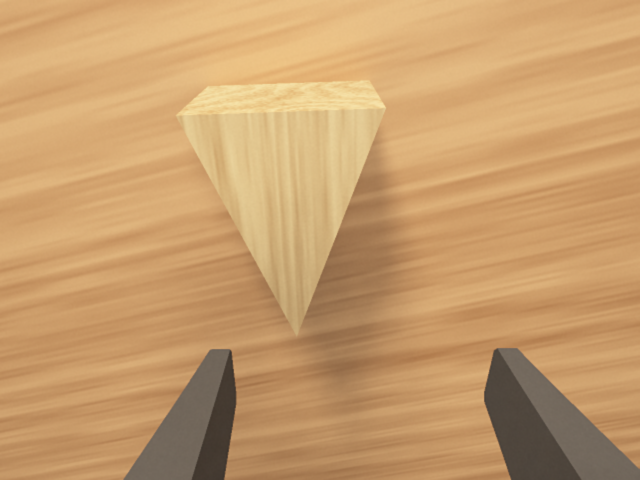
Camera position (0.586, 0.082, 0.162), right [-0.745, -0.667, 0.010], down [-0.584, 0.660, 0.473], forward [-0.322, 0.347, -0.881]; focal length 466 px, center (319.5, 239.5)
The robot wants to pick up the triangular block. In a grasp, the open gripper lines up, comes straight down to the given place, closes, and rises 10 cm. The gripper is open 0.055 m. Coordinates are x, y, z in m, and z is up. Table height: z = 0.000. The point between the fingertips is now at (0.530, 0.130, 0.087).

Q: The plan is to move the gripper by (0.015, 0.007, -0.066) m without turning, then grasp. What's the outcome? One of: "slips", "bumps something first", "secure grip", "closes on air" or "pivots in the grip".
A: secure grip

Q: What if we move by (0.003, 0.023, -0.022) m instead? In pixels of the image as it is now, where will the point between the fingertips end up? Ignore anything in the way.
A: (289, 356)

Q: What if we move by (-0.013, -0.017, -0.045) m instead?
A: (421, 252)

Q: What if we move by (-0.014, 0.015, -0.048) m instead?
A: (347, 312)

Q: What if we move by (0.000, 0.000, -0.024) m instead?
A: (353, 307)

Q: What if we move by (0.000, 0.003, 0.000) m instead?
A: (351, 380)

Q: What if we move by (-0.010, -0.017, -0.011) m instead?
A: (440, 316)
